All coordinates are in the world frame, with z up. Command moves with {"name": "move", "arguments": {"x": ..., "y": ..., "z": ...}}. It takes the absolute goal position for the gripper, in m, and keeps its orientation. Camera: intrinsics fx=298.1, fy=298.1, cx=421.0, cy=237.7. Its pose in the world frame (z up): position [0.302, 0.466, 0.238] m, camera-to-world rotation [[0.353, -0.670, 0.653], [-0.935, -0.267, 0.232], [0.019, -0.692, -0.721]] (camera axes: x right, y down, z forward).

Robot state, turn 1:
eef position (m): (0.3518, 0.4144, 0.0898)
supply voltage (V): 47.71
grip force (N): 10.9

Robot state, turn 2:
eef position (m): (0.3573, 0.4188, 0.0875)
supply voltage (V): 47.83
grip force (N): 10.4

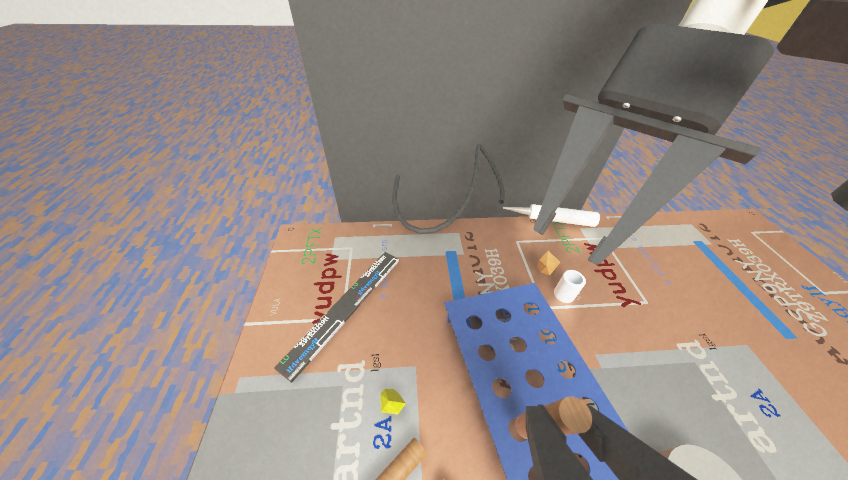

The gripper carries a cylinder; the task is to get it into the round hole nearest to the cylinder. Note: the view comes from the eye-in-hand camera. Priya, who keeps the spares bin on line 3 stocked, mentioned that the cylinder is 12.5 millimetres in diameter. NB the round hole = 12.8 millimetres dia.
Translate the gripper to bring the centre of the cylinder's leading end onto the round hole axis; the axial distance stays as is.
{"name": "move", "arguments": {"x": 0.3576, "y": 0.4198, "z": 0.0875}}

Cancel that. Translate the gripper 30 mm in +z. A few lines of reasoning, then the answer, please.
Now at (0.3573, 0.4188, 0.0875)
Move by (0.0000, 0.0000, 0.0300)
x: 0.3573 + 0.0000 = 0.3573
y: 0.4188 + 0.0000 = 0.4188
z: 0.0875 + 0.0300 = 0.1175
=> {"name": "move", "arguments": {"x": 0.3573, "y": 0.4188, "z": 0.1175}}

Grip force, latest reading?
10.4 N
